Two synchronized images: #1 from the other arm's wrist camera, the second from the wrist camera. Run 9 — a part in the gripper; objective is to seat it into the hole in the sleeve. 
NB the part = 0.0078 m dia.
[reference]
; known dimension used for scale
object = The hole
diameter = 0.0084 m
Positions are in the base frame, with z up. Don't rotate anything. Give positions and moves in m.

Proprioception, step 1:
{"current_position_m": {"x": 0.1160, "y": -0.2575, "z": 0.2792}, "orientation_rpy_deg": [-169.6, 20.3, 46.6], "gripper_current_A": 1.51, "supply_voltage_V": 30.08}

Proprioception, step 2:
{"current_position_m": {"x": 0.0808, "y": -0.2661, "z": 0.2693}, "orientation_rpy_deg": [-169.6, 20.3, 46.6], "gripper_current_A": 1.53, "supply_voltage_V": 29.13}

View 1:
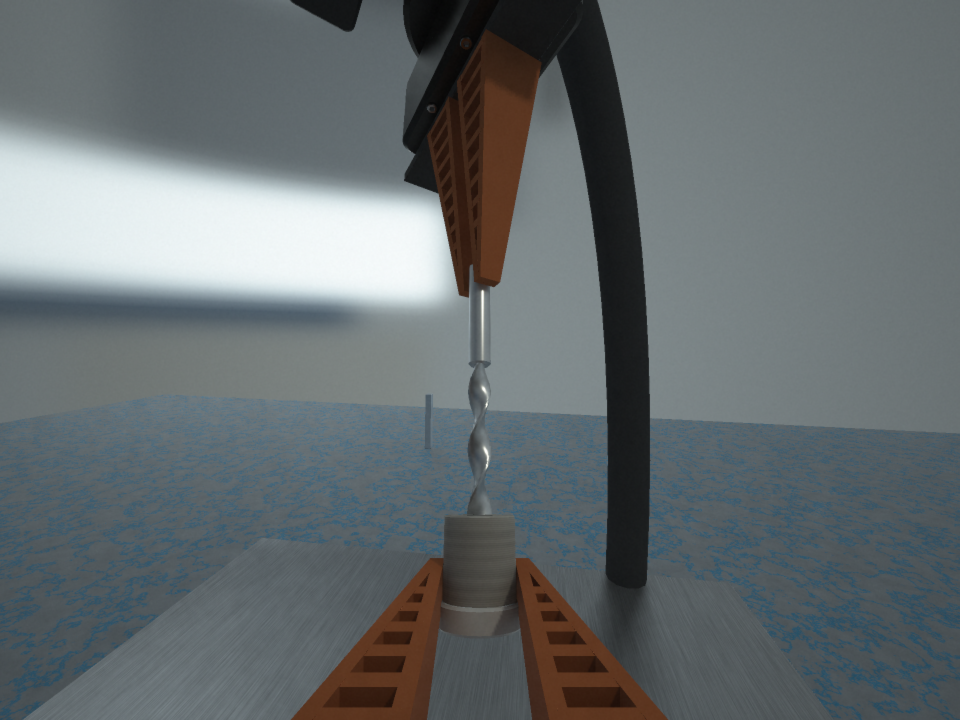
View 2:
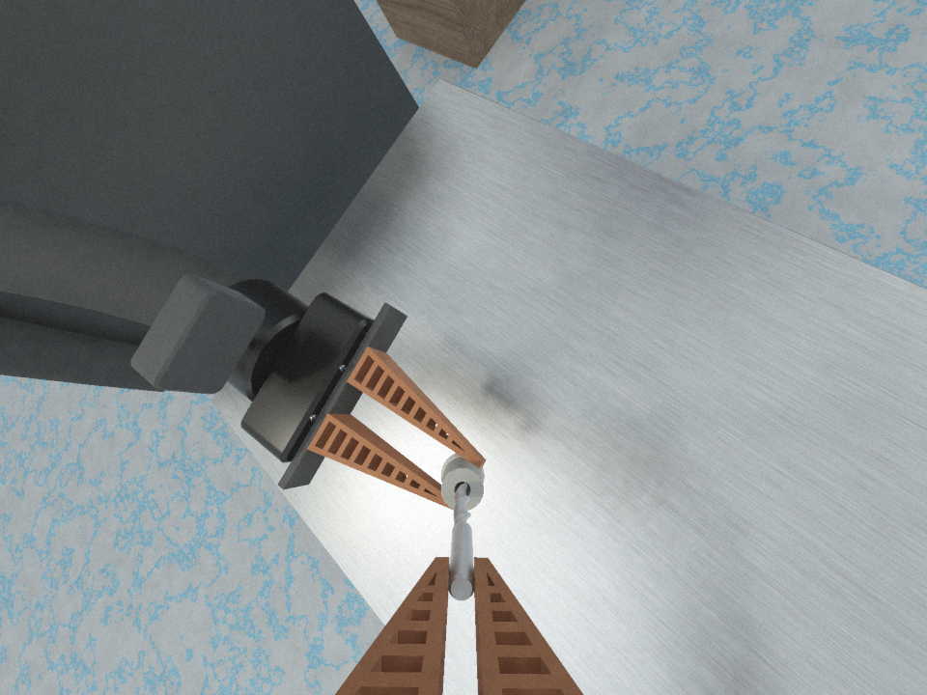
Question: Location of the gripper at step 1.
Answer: {"x": 0.1160, "y": -0.2575, "z": 0.2792}
